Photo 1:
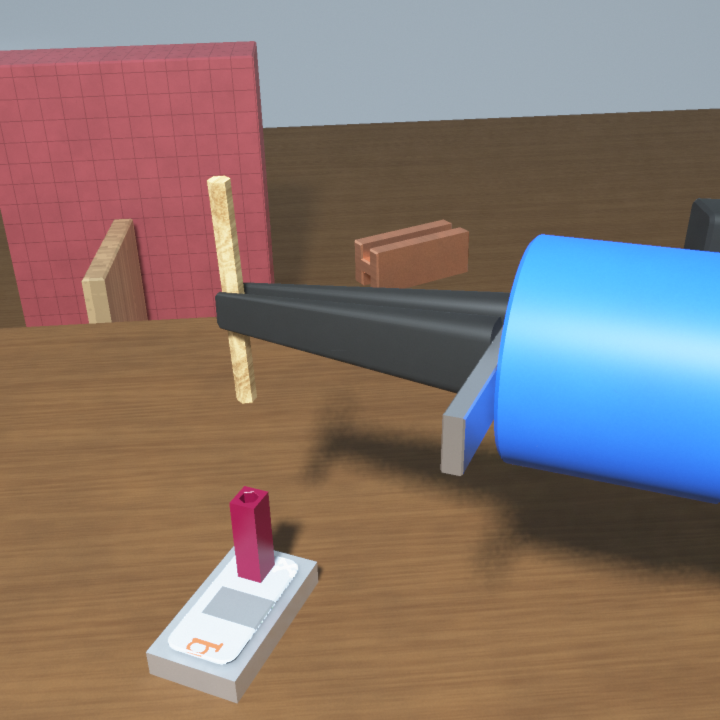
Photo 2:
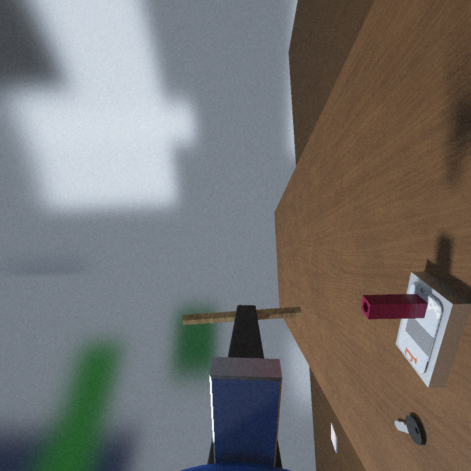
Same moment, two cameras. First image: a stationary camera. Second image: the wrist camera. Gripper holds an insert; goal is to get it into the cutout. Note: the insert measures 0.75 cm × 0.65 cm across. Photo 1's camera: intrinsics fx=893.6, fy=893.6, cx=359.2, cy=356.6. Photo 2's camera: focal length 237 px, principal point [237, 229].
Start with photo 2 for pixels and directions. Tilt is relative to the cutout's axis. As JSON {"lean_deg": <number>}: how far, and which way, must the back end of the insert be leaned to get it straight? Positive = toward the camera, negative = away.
{"lean_deg": 2}
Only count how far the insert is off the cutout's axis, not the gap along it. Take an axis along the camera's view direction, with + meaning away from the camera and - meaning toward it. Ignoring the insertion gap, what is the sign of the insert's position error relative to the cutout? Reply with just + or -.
-
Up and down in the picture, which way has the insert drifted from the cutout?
Down
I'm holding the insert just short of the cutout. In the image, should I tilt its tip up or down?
Down
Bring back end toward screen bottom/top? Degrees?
Toward screen top, 3°
